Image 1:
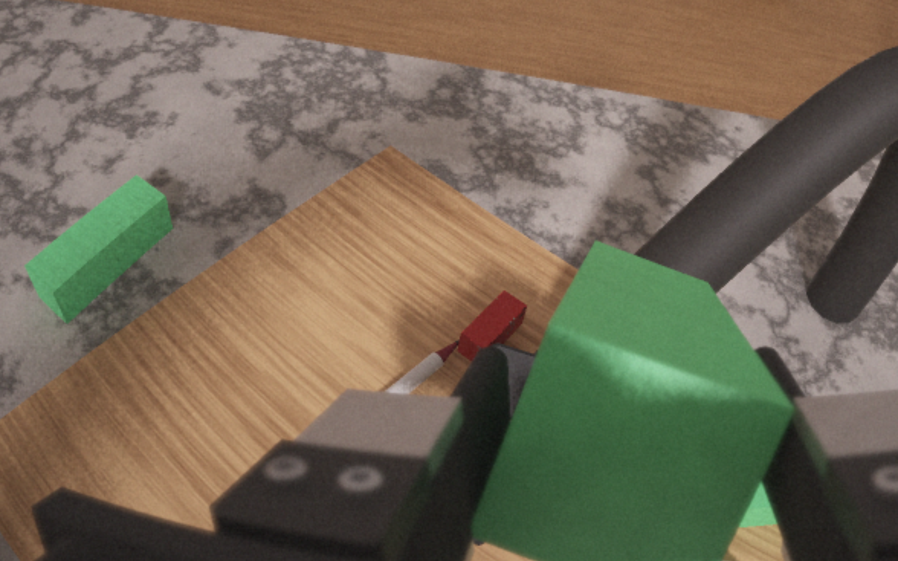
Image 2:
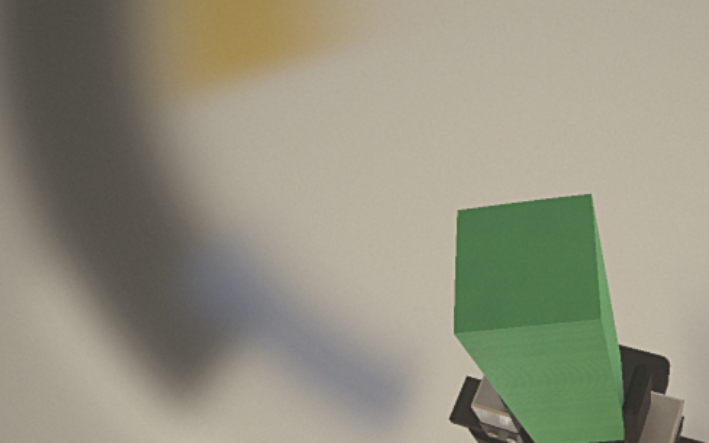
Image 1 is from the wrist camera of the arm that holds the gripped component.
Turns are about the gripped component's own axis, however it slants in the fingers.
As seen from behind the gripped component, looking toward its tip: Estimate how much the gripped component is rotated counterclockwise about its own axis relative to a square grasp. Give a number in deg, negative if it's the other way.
-21

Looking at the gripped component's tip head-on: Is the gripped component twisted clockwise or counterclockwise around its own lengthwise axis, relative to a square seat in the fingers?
Counterclockwise

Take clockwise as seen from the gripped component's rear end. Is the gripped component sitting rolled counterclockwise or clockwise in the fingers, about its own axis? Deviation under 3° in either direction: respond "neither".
Clockwise
